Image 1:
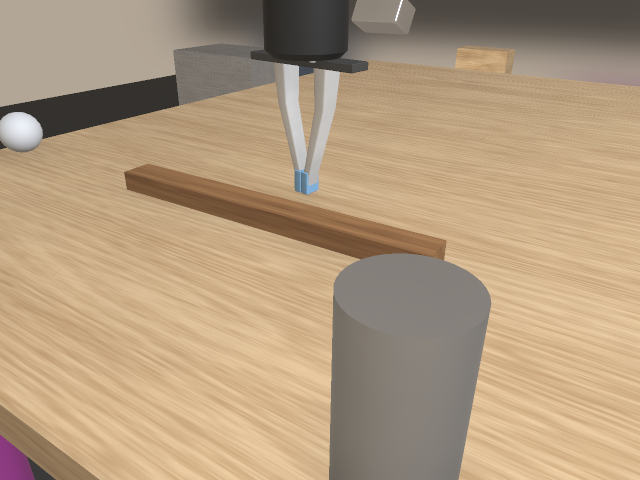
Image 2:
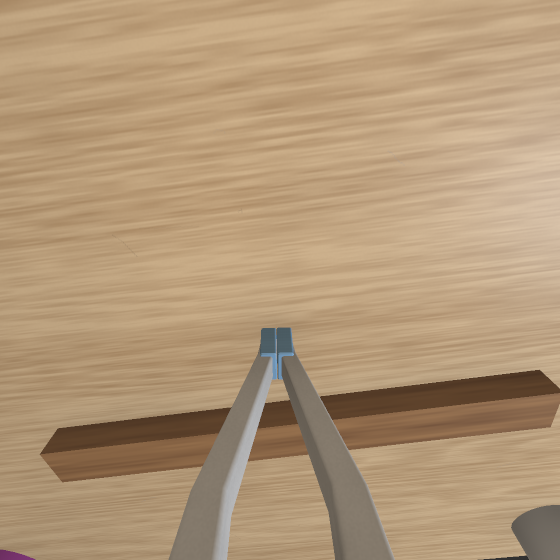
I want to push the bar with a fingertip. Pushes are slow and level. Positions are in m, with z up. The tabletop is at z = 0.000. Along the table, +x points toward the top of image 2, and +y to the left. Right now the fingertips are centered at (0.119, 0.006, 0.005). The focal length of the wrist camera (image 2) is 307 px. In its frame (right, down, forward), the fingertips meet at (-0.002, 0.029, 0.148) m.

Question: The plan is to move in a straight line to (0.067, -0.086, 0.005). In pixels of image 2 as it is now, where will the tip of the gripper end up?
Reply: (438, 412)

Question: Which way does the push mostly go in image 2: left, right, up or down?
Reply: right

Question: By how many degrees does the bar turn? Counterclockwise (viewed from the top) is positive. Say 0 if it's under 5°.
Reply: -9
